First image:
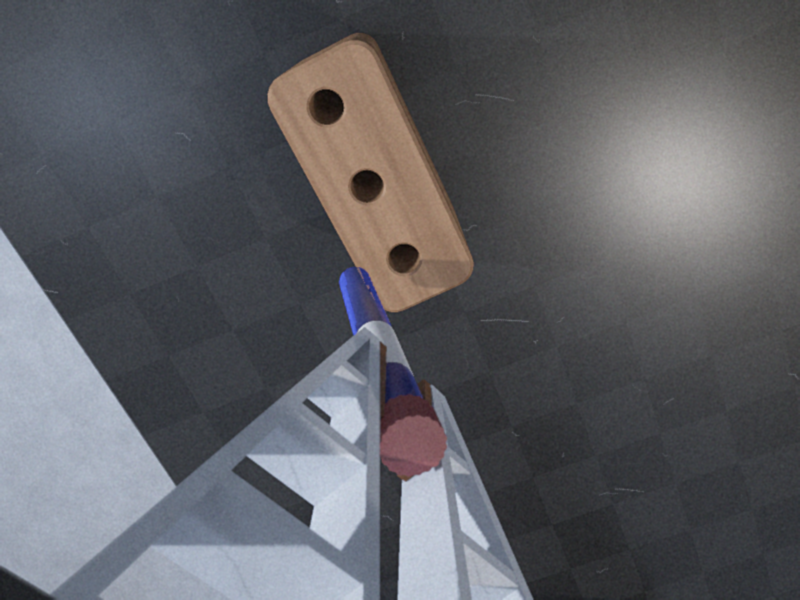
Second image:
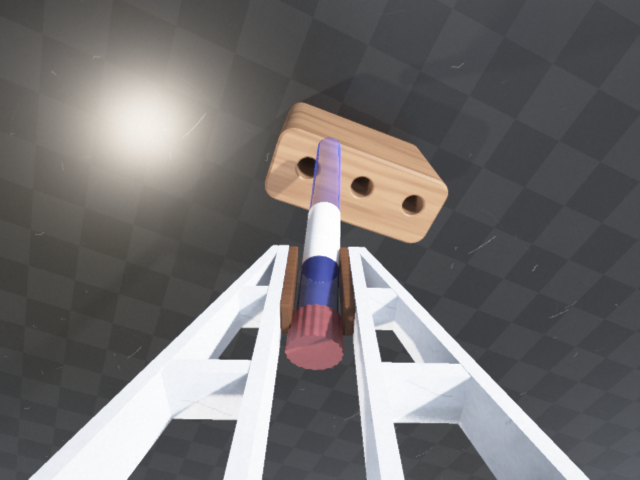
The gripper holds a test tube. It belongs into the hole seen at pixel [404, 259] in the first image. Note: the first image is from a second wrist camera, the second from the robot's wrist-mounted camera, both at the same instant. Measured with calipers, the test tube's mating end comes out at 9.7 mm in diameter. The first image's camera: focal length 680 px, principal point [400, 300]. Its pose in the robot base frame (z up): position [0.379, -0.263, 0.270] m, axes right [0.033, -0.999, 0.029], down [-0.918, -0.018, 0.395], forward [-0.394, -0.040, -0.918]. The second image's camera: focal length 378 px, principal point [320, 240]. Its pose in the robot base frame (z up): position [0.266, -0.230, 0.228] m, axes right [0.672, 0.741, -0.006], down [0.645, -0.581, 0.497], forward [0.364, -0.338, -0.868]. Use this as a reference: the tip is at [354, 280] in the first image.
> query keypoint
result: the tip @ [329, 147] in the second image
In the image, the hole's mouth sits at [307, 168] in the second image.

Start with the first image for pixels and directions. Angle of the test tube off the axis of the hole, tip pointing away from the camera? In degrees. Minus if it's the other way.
4
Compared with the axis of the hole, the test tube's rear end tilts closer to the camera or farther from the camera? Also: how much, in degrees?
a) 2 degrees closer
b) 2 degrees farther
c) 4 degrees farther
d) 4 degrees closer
d
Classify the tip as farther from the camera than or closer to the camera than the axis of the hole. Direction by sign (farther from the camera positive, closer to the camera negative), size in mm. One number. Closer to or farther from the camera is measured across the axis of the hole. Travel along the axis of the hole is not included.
2.9
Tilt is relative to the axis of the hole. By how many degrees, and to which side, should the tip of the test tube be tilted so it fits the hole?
8° to the right
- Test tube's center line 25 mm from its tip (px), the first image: [364, 307]
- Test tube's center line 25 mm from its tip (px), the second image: [327, 177]
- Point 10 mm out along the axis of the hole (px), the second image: [307, 176]
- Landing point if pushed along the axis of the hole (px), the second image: [328, 140]
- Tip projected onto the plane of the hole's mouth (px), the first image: [356, 267]
